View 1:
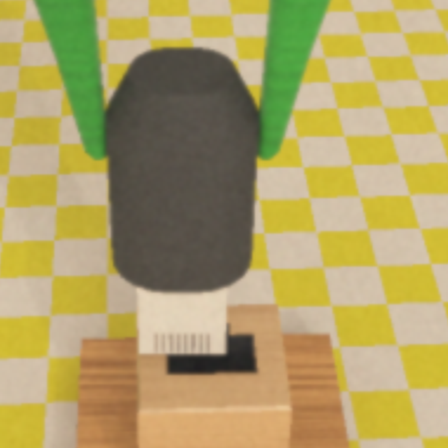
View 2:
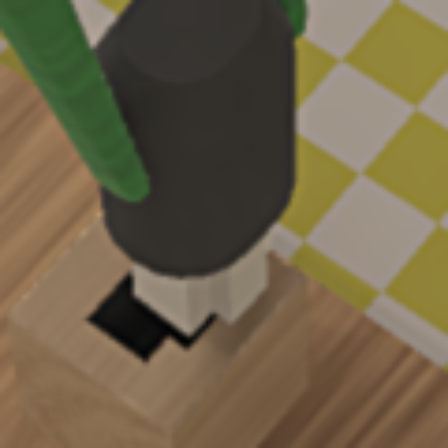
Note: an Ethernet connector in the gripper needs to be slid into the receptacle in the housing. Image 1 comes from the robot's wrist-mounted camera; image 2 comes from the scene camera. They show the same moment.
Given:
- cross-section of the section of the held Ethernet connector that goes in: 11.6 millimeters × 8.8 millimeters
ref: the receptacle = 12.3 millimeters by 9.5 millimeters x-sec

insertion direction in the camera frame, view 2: [0.00, 0.57, 0.82]
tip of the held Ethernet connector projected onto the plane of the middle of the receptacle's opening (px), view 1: [182, 342]
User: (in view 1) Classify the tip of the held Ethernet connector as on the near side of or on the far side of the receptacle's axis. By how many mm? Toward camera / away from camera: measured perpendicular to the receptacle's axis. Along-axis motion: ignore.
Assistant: 2.2 mm to the far side
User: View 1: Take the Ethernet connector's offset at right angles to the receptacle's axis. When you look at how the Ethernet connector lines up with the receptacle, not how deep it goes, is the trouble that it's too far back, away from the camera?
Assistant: Yes
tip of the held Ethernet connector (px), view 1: [182, 336]
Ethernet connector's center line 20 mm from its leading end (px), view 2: [197, 165]
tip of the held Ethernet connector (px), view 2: [203, 273]
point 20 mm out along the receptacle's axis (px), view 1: [213, 245]
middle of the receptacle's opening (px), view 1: [211, 354]
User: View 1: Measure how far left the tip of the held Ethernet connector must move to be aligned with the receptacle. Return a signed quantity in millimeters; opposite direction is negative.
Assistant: -4.0
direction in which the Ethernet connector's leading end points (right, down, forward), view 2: [0.00, 0.57, 0.82]
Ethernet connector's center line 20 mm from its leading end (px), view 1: [182, 227]
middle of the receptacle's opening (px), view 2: [157, 294]
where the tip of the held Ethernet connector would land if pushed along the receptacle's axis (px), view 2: [203, 278]
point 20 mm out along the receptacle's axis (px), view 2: [149, 188]
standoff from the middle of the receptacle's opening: 1.1 mm
